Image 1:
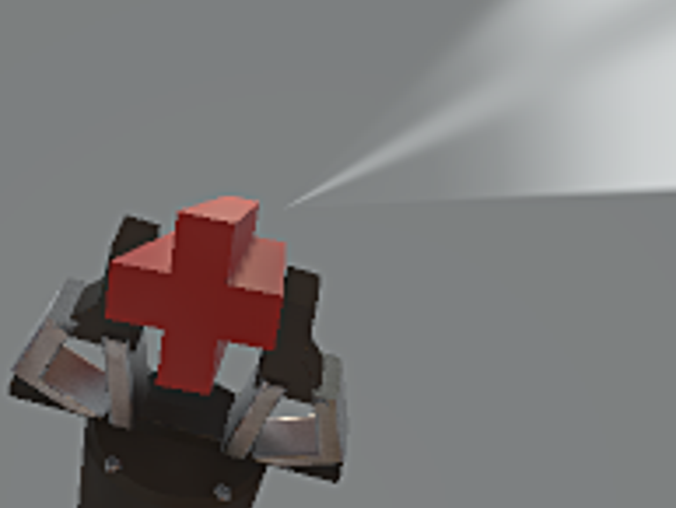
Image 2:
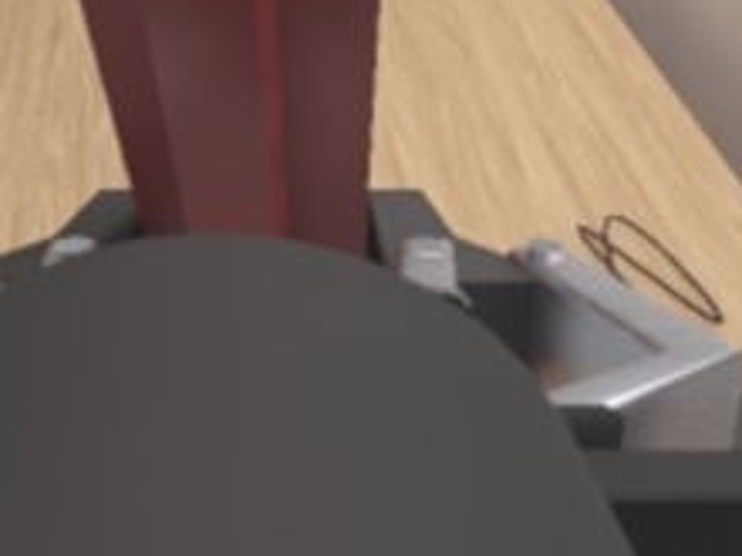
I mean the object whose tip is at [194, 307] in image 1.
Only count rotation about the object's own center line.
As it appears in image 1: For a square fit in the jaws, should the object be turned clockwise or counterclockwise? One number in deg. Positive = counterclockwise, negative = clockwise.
-6
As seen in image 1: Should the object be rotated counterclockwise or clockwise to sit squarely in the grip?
Clockwise
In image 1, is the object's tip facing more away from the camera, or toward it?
Toward
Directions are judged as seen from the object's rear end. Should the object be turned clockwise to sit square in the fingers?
No
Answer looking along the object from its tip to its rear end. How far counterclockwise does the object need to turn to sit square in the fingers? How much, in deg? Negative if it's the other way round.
-6
